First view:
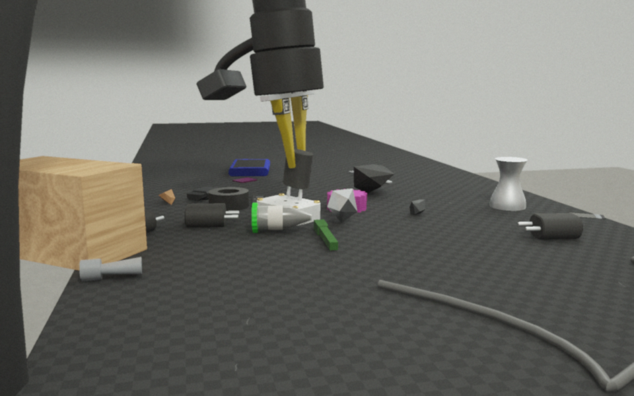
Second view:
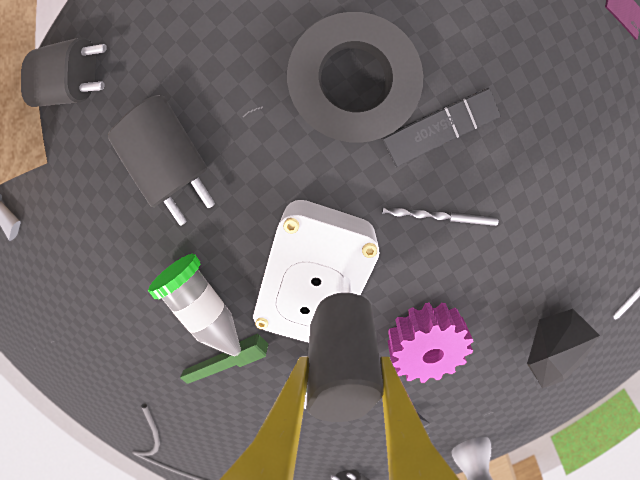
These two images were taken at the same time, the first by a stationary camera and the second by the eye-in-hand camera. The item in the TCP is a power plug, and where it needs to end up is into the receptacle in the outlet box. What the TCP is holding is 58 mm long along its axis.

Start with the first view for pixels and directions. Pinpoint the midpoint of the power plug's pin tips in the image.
(293, 198)

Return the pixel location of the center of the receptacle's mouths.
(291, 201)

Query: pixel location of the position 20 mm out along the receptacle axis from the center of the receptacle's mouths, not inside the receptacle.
(291, 185)

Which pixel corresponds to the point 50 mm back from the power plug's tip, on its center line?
(299, 157)

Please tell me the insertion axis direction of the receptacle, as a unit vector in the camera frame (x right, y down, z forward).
[0.00, 0.98, 0.22]

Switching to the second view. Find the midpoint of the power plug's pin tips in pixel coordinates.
(339, 294)

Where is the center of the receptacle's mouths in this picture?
(310, 296)

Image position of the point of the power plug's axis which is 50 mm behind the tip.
(343, 386)

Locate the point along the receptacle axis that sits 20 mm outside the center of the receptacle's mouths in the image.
(307, 324)

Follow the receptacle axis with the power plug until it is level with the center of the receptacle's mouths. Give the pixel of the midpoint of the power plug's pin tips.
(339, 292)

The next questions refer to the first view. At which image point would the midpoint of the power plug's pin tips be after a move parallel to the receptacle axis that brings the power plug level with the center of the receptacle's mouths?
(294, 199)

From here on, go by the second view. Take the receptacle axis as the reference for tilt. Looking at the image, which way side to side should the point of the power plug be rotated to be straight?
Right

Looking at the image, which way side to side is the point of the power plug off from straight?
Left

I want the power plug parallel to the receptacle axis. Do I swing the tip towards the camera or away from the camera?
Away

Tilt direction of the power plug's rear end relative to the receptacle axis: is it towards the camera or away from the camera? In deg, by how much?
Away, 7°

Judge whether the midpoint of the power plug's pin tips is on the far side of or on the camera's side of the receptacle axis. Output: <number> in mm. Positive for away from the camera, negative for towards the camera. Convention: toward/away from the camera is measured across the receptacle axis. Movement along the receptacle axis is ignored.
-3.7

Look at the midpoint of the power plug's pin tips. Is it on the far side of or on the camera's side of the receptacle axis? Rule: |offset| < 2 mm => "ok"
Camera's side

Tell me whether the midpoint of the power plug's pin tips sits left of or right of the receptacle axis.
Right

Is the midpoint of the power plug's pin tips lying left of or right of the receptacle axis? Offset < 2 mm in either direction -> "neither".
Right

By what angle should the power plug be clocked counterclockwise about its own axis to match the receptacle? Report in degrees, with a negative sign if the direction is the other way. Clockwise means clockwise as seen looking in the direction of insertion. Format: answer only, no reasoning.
-2

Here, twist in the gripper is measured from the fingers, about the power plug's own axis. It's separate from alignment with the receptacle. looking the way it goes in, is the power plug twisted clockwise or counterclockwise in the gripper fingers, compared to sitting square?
clockwise

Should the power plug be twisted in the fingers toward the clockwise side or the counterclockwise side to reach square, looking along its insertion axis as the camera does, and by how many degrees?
the counterclockwise side, 19 degrees

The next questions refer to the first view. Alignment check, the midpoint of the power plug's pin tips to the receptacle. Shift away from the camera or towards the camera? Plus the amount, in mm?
Towards, 13.8 mm

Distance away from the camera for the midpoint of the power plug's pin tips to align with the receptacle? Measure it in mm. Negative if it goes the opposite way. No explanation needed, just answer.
-13.8
